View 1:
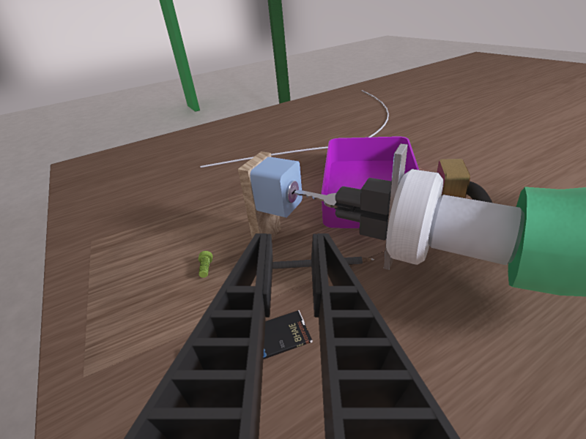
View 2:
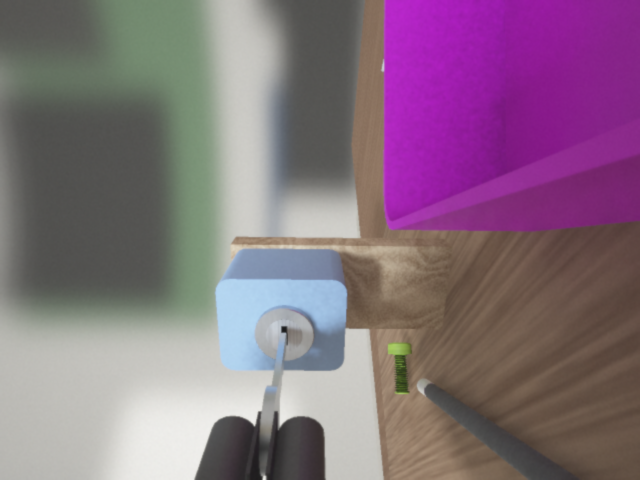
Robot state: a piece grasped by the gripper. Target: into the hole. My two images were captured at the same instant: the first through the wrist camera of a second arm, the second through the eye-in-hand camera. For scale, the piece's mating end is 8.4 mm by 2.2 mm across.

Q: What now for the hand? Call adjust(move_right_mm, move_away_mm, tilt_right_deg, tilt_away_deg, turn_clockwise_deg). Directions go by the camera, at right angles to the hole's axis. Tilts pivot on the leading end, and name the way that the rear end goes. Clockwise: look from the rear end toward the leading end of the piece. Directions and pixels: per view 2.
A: adjust(0.0, 0.0, 0, 0, 0)
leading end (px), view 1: (295, 192)
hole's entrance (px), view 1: (293, 192)
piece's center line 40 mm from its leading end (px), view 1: (330, 199)
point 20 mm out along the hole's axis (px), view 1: (310, 195)
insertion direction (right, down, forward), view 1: [-0.88, -0.21, 0.43]
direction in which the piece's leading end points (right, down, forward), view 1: [-0.88, -0.21, 0.43]
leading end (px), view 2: (283, 338)
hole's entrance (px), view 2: (284, 335)
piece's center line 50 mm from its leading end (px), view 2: (268, 445)
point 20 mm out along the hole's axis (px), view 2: (279, 368)
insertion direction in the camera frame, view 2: [-0.01, -0.31, 0.95]
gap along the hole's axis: 2 mm
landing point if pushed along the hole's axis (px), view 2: (284, 335)
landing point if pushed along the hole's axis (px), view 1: (293, 192)
